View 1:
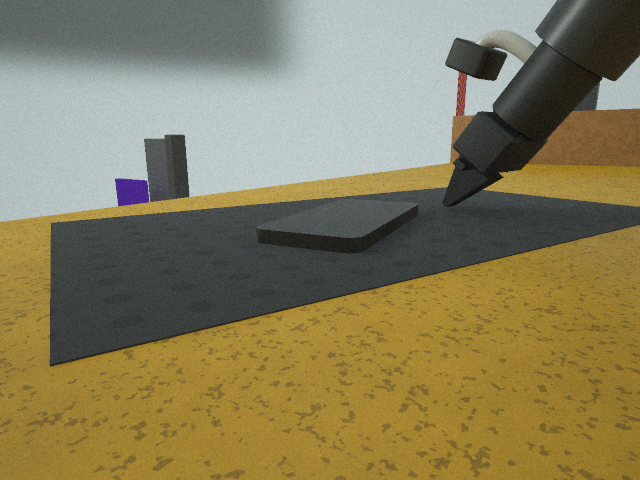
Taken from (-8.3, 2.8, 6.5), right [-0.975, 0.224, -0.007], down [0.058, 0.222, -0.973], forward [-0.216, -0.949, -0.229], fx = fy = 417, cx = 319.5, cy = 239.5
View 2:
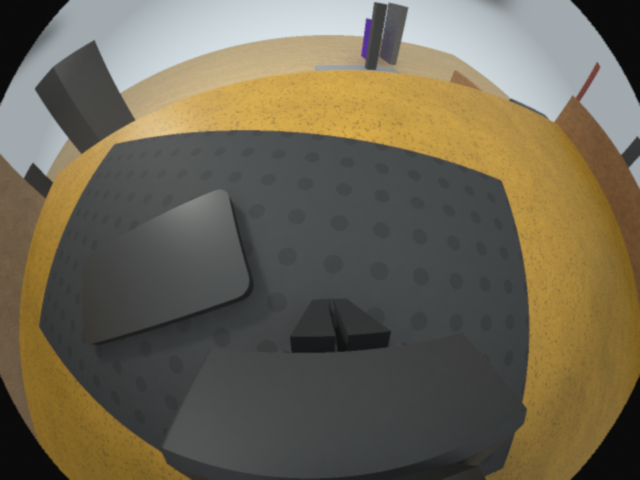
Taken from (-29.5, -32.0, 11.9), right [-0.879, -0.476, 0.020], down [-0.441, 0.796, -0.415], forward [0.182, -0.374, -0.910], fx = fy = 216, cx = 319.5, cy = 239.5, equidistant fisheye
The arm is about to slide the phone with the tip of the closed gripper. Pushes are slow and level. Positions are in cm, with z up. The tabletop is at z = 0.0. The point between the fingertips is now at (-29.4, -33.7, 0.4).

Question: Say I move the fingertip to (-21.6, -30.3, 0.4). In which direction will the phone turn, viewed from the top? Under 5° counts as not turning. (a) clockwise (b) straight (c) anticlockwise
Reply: b

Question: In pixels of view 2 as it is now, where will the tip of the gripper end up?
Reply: (188, 282)

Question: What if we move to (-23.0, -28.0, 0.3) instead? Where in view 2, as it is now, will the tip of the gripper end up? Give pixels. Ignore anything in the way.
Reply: (185, 328)

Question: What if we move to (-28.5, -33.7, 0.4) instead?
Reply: (314, 294)

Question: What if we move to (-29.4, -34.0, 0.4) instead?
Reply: (331, 298)
